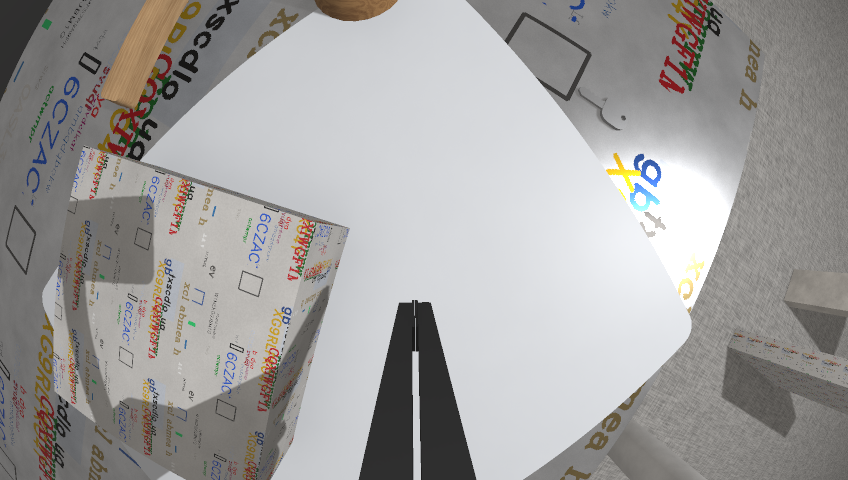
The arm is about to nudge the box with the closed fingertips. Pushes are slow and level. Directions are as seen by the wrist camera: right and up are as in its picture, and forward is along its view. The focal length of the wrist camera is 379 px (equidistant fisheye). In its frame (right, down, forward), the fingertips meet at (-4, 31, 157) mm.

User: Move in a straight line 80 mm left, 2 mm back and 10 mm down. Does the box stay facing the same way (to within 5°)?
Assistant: Yes.

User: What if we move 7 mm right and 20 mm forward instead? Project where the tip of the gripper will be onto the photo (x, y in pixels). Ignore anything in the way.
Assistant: (429, 304)

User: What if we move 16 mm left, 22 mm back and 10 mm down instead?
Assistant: (371, 350)
